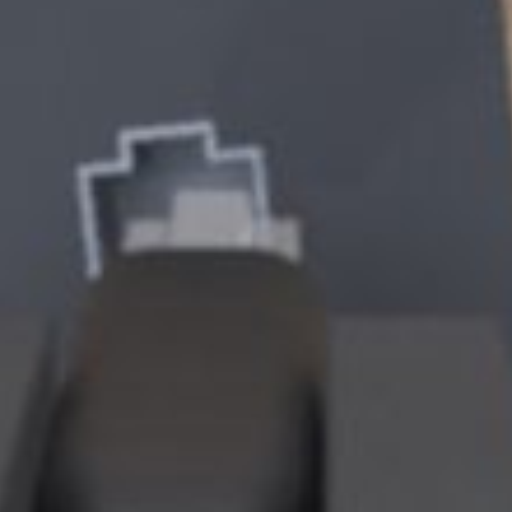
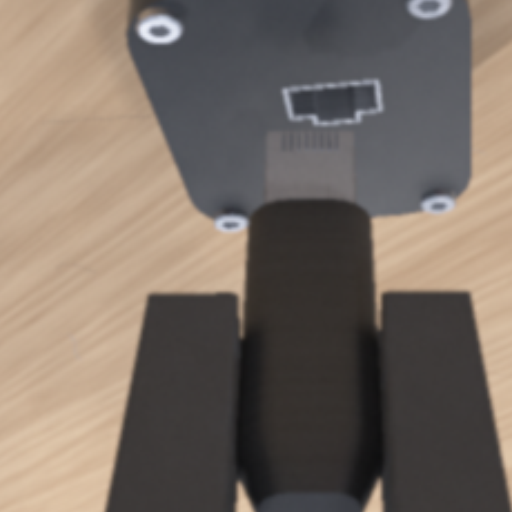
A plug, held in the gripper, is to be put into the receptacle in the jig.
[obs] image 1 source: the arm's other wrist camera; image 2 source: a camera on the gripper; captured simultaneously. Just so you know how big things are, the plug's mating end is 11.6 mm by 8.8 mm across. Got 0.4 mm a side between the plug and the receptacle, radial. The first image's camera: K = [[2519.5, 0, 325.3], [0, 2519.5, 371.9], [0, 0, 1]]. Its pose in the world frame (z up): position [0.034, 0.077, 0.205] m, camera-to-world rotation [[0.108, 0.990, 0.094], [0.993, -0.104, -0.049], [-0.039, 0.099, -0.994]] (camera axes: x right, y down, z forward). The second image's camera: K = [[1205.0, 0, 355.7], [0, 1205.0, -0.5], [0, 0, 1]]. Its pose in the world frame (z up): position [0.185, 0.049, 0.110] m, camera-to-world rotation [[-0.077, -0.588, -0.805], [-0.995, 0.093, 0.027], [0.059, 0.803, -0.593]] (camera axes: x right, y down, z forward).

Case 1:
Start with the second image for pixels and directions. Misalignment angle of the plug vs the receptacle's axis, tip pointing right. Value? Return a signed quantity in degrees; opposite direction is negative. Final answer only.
2
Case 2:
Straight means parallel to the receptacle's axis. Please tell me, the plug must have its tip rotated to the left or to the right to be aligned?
To the left.
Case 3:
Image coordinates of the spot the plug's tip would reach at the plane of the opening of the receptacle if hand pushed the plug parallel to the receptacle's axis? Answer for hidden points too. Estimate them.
(307, 89)
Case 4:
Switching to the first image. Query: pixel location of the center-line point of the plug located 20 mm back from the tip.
(201, 368)
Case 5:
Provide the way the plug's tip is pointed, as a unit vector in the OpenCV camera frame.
[0.00, -0.37, 0.93]
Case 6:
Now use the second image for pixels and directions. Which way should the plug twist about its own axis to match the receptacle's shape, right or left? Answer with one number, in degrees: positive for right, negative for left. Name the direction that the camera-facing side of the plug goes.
-7
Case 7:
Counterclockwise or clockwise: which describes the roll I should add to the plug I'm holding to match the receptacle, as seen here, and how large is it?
Counterclockwise, 7°.
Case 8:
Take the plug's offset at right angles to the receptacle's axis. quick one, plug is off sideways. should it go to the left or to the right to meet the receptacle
to the right
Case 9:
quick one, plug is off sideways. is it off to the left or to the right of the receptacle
to the left
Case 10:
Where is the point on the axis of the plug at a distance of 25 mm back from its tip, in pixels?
(310, 296)
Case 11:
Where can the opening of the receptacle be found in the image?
(333, 100)
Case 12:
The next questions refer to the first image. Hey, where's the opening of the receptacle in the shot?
(175, 214)
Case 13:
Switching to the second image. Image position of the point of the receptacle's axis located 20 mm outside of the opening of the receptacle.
(340, 229)
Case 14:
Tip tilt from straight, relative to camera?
16° away from the camera.
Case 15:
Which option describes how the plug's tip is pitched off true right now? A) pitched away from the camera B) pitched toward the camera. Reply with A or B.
A
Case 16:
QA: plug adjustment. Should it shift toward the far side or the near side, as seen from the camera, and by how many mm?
Far side, 3 mm
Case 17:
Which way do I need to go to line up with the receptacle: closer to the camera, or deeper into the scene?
Deeper into the scene.
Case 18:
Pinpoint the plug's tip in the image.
(310, 147)
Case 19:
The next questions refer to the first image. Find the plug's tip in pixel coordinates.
(214, 263)
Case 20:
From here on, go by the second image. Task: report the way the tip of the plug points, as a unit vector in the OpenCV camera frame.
[-0.03, -0.61, 0.79]
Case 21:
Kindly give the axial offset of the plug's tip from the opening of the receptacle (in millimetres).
9
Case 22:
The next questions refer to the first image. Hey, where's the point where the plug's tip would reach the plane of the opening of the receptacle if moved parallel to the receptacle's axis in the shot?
(225, 256)
